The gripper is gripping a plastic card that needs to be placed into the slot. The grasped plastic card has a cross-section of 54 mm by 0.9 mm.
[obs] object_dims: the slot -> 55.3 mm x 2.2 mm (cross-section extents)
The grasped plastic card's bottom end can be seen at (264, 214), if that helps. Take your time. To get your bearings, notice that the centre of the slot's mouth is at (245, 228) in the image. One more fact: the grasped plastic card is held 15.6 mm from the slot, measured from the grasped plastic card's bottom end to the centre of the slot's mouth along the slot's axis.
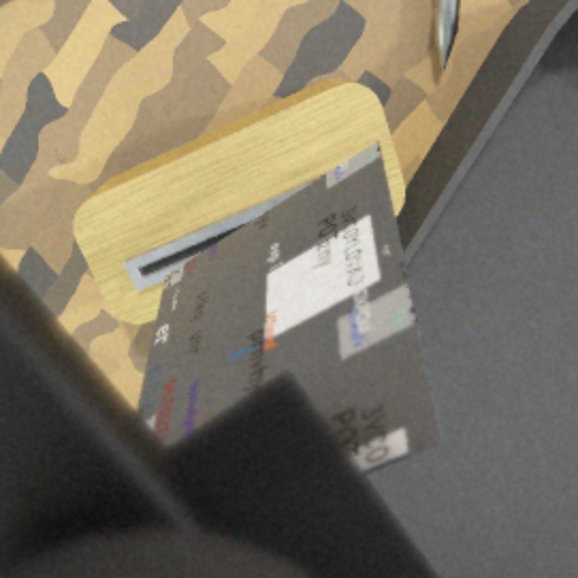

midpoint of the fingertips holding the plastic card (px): (269, 431)
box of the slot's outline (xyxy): [138, 176, 358, 277]
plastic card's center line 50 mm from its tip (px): (258, 356)
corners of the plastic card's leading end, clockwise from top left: (170, 271), (371, 144), (373, 148), (172, 274)
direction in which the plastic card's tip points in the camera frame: [0.08, -0.70, 0.71]
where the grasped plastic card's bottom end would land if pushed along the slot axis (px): (262, 202)
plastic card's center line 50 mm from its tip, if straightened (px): (276, 272)
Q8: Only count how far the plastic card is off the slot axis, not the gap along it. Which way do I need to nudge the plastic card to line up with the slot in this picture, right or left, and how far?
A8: Left, 3.8 mm
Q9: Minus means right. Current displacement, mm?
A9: -3.8 mm
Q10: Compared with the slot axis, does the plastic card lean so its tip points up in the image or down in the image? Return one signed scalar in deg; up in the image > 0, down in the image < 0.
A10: 17
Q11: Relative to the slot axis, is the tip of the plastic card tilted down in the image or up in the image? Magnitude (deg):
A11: up, 17°
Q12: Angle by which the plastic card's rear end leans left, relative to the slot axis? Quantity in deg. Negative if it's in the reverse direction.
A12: 3
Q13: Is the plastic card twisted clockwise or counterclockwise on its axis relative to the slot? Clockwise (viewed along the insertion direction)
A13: counterclockwise
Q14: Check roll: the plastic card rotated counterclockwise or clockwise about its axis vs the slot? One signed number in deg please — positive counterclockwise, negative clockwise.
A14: 13
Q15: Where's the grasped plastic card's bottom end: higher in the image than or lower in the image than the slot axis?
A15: higher
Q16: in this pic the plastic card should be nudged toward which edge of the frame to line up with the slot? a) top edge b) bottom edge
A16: b
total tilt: 17°
